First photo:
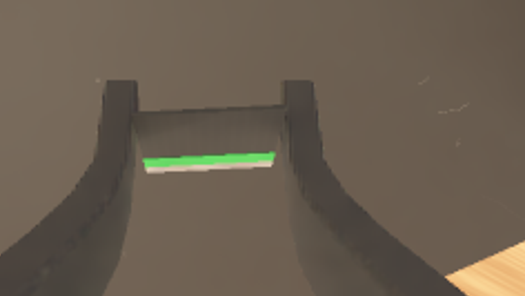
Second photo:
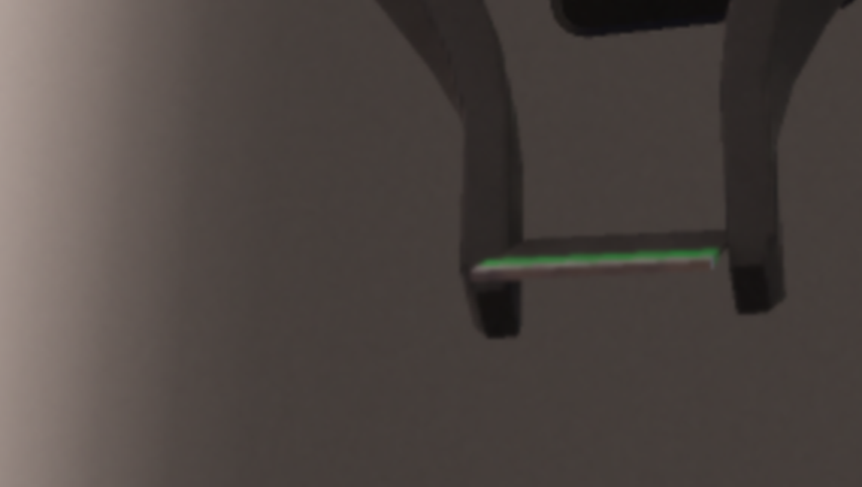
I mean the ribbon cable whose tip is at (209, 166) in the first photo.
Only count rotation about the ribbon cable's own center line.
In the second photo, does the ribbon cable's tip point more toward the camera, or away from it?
Toward
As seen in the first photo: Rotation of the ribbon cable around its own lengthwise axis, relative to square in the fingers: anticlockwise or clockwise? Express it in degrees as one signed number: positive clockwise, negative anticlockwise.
-3
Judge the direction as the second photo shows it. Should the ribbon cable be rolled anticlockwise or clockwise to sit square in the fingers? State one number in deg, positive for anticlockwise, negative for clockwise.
3
